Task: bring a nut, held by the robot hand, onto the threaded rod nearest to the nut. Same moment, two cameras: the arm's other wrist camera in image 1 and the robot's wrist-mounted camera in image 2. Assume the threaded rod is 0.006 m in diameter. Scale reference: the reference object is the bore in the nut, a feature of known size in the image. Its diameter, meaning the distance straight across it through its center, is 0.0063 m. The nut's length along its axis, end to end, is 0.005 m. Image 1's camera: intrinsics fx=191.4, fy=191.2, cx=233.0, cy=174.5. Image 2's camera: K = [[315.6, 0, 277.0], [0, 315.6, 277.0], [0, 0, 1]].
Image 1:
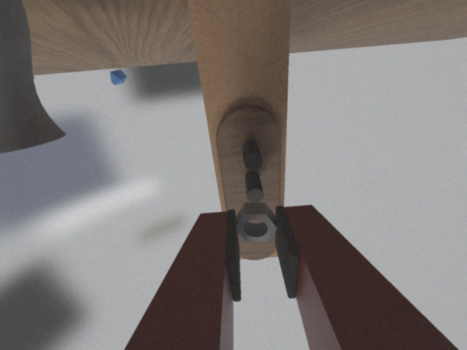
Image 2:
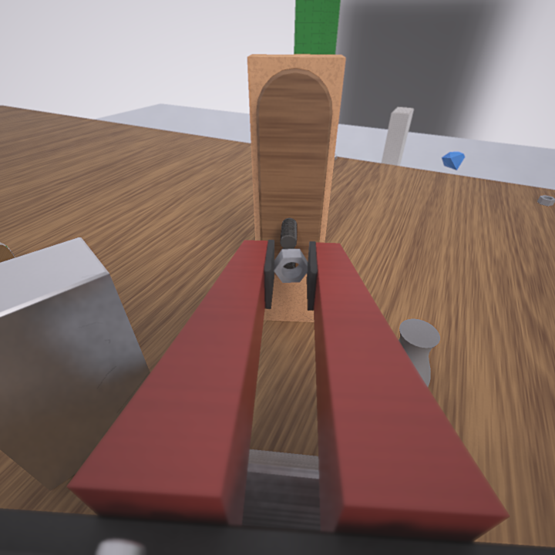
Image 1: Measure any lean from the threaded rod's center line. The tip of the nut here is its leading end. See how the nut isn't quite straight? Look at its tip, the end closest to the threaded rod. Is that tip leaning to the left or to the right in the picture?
Right
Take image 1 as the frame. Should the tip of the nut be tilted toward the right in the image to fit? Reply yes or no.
no
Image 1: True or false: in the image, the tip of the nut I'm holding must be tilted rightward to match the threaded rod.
False
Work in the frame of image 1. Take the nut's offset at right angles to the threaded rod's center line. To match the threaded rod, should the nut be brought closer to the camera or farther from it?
Farther
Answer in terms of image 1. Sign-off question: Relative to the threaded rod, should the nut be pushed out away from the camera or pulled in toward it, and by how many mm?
Out away from the camera, 0.6 mm
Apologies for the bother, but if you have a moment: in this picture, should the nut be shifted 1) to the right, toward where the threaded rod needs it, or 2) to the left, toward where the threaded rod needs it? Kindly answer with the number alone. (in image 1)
1
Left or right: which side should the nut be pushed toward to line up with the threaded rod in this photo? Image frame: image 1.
right
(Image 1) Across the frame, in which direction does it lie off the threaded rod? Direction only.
left
